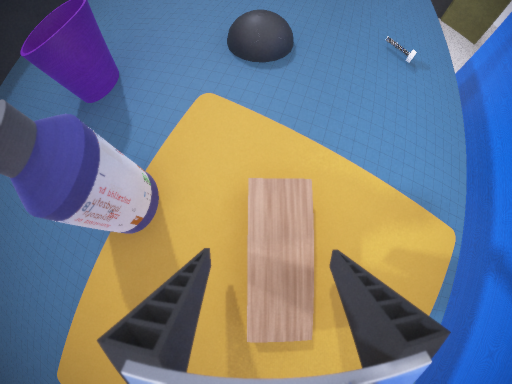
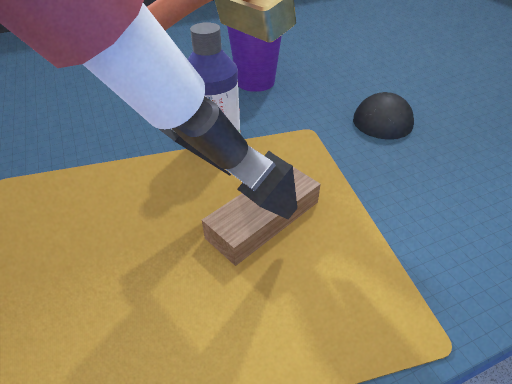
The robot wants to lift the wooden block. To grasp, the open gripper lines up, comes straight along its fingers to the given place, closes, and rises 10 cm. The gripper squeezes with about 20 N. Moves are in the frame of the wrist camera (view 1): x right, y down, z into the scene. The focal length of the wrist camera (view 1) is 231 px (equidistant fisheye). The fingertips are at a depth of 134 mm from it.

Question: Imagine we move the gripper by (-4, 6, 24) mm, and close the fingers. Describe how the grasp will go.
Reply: It's held firmly, and lifts cleanly.

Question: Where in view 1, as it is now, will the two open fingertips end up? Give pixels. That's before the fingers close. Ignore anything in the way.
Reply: (211, 256) and (314, 257)

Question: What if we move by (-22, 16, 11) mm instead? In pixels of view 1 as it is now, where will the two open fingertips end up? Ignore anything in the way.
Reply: (182, 273) and (292, 277)

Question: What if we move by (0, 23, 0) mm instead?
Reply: (212, 291) and (328, 291)

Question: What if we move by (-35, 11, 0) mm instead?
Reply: (158, 269) and (274, 276)

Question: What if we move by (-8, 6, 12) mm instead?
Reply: (202, 259) and (313, 262)

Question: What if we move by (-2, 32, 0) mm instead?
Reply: (209, 303) and (323, 304)

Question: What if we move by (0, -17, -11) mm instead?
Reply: (205, 233) and (338, 235)

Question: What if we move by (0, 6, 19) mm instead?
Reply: (216, 258) and (322, 259)
